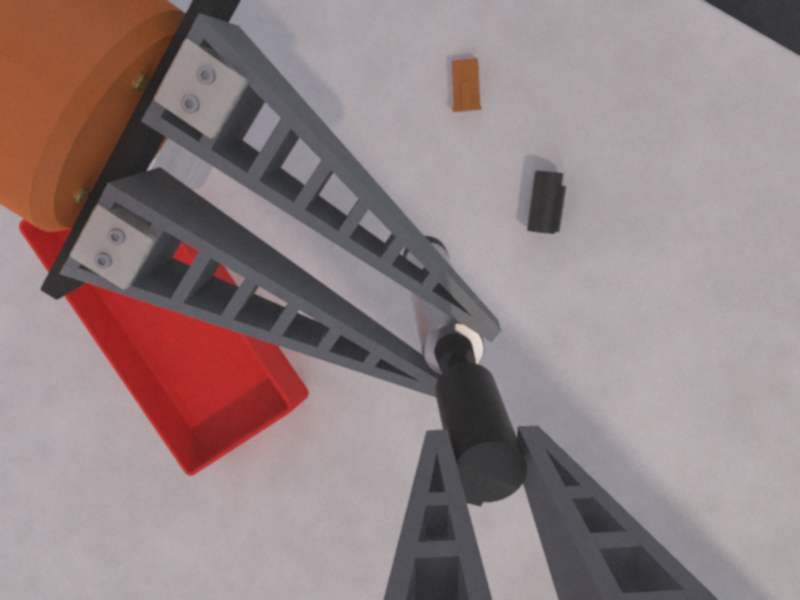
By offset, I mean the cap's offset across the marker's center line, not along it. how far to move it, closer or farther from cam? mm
farther, 0.9 mm
